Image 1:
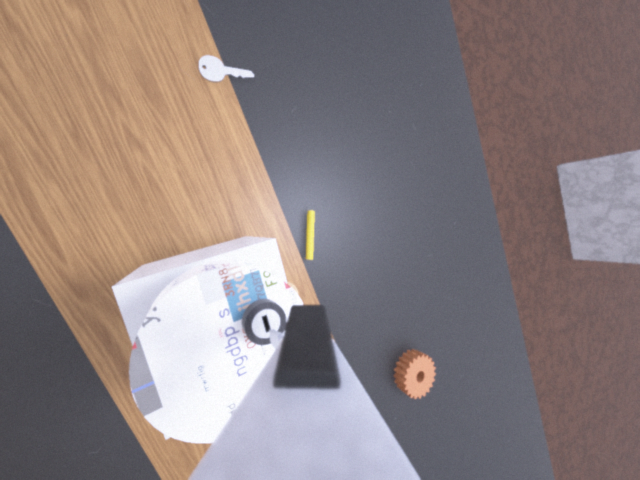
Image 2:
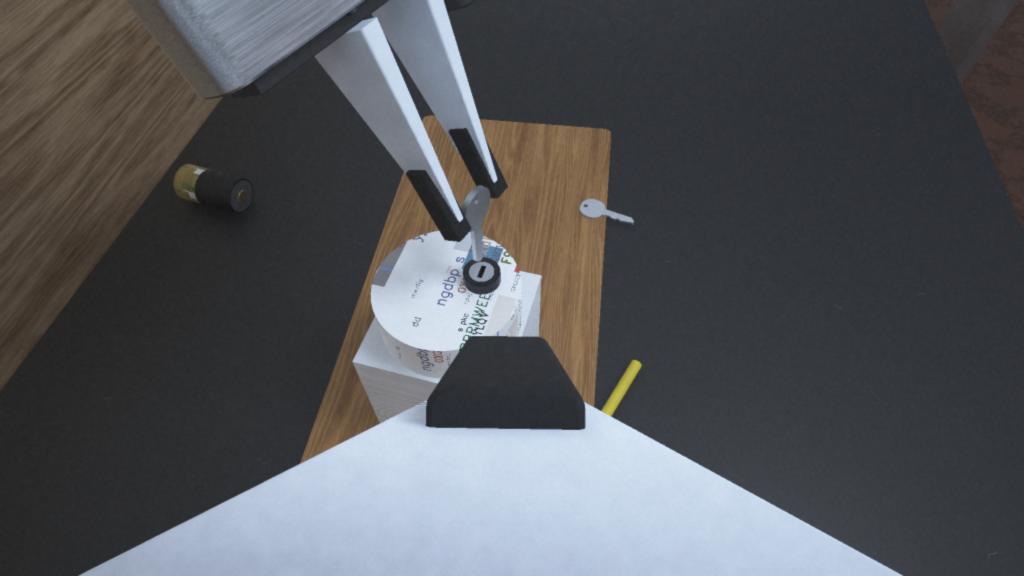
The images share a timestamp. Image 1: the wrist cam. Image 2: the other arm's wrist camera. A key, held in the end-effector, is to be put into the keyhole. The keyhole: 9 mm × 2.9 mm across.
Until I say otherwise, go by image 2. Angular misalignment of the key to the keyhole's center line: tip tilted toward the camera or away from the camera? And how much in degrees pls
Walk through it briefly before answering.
If it were straight, the key would be seen about 40° from end-on
It's seen about 40° from end-on
Its back end leans 40 - 40 = 0°
Final answer: 0 degrees
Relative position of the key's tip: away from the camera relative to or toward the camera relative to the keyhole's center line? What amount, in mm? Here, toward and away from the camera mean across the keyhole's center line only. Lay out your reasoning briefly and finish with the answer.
Image 2: tip at (479, 258), keyhole at (481, 271)
Image 1: tip at (271, 332), keyhole at (266, 323)
Let g be the gap along the axis, d the offset away from image 2's camera, and s the offset to the right in image 2
s ≈ -0.6 mm
In image 2 it looks 7.3 mm out along the axis: 0.62 g + 0.78 d = 7.3
In image 1 it looks 4.5 mm out along the axis: 0.42 g - 0.91 d + 0.01 s = 4.5
Solving: g = 11.4 mm, d = 0.3 mm
Final answer: 0.3 mm away
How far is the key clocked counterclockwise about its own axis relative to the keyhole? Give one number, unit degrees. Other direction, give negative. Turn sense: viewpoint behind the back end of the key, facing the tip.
-16
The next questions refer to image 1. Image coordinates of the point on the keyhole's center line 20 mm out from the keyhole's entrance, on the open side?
(278, 338)
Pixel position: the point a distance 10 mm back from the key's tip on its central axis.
(278, 340)
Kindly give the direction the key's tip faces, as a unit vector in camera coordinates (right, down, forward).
[-0.42, -0.01, 0.91]
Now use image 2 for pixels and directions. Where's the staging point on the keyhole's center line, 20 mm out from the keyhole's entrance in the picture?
(479, 249)
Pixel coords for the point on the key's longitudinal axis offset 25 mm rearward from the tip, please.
(476, 228)
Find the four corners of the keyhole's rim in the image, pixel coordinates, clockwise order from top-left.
(481, 265), (486, 266), (481, 278), (476, 277)
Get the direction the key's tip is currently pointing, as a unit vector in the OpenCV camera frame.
[0.02, 0.60, 0.80]
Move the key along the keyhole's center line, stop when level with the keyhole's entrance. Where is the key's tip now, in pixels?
(480, 271)
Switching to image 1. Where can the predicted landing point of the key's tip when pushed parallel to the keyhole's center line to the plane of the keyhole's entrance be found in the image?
(265, 324)
